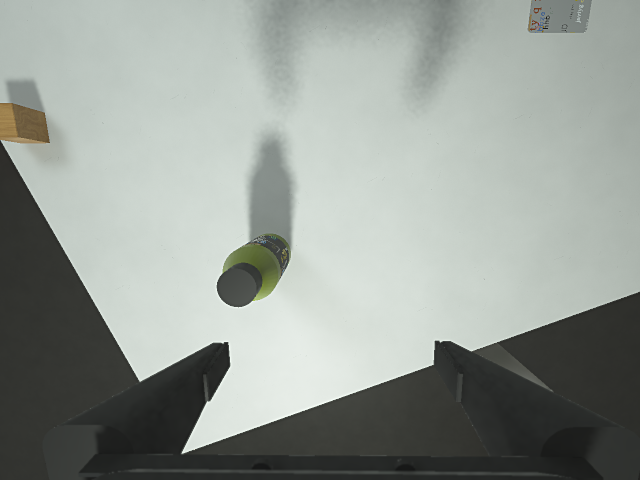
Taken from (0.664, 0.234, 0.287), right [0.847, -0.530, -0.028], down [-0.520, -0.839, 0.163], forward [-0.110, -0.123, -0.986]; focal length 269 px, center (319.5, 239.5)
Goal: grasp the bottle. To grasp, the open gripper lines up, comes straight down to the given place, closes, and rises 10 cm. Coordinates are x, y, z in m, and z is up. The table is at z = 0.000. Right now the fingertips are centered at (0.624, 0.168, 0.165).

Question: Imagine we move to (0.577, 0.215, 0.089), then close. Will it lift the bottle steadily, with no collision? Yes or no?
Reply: Yes
